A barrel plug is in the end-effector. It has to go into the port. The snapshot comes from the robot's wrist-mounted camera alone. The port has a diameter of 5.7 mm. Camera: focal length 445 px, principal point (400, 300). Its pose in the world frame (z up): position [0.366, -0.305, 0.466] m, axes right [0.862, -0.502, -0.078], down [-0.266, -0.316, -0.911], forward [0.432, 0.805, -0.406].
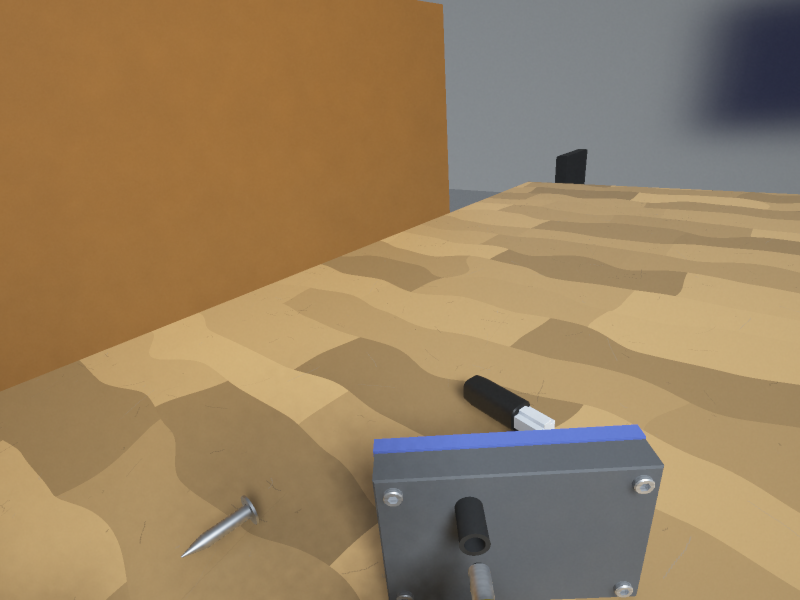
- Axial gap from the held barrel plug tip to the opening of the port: 6.3 mm
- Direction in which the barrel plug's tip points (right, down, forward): [0.01, -0.41, 0.91]

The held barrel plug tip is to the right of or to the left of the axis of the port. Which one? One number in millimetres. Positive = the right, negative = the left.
0.0
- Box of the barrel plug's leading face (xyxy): [470, 562, 486, 572]
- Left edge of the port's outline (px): (464, 546)
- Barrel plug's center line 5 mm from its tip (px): (481, 587)

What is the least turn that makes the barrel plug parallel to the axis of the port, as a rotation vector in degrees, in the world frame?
[0, 0, 0]

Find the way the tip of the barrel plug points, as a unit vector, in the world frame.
[0.51, 0.86, 0.00]
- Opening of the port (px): (474, 544)

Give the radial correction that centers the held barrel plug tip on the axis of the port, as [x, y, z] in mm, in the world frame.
[0.0, 0.0, -0.1]
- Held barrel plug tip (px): (478, 567)
